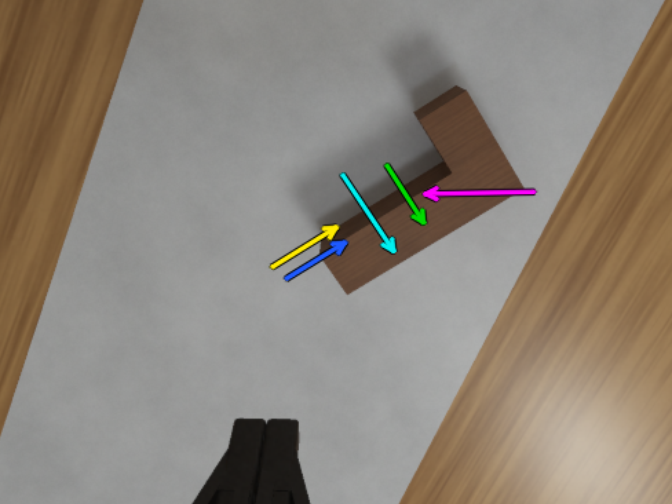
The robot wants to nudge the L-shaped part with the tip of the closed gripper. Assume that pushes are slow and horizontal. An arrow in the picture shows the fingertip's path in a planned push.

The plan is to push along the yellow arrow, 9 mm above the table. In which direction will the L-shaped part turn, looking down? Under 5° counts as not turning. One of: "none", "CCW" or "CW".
none
